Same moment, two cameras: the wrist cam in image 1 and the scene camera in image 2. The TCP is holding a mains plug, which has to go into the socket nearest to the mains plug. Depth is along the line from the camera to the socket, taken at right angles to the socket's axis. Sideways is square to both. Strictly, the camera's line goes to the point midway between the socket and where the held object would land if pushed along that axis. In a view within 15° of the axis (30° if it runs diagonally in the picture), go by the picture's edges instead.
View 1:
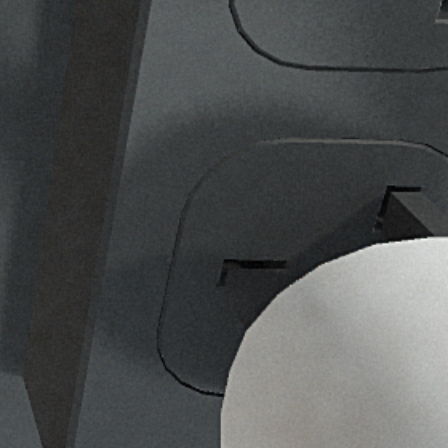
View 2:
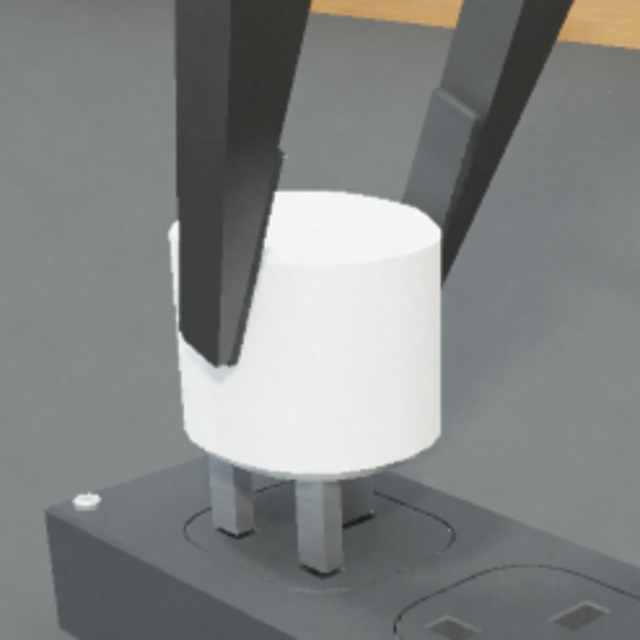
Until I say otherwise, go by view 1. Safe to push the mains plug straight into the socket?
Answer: Yes. It's lined up and straight, so slide it straight in.
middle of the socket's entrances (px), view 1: (308, 276)
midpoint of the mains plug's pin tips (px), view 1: (309, 278)
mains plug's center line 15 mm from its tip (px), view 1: (372, 363)
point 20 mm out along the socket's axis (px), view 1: (396, 394)
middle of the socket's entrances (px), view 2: (319, 531)
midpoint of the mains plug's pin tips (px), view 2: (317, 530)
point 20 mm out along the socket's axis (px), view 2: (314, 422)
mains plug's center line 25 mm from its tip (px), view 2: (312, 393)
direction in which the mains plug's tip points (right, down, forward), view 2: [-0.02, 0.89, 0.45]
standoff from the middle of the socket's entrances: 0 mm
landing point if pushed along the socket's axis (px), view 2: (317, 531)
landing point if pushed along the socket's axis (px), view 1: (308, 278)
